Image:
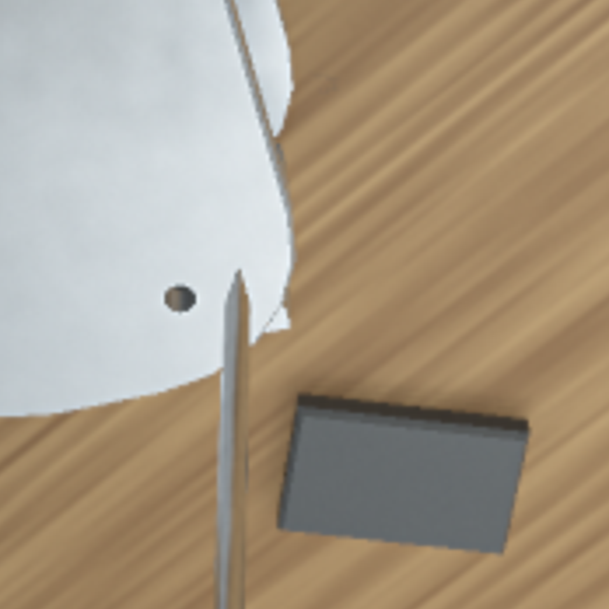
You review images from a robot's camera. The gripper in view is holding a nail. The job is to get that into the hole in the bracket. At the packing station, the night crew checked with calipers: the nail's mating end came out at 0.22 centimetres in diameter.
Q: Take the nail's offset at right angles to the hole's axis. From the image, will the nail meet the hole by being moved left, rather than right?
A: Yes
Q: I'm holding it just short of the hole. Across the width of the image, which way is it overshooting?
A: To the right.
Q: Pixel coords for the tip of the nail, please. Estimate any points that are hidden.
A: [238, 269]
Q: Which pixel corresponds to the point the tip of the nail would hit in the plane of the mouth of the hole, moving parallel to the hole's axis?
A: [240, 183]
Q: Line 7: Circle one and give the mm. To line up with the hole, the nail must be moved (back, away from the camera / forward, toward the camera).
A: Back, away from the camera, 12 mm
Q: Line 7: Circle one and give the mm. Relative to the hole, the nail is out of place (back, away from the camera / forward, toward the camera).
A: Forward, toward the camera, 12 mm
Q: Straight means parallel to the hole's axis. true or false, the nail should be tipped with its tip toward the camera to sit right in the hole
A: false
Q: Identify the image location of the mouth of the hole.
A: [180, 298]
